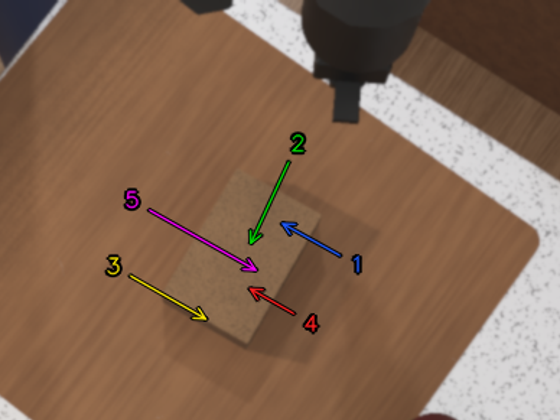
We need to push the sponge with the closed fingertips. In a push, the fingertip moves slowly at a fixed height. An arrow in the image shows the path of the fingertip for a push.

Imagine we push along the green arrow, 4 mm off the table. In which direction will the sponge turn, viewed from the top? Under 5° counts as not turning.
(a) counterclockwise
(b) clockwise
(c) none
c
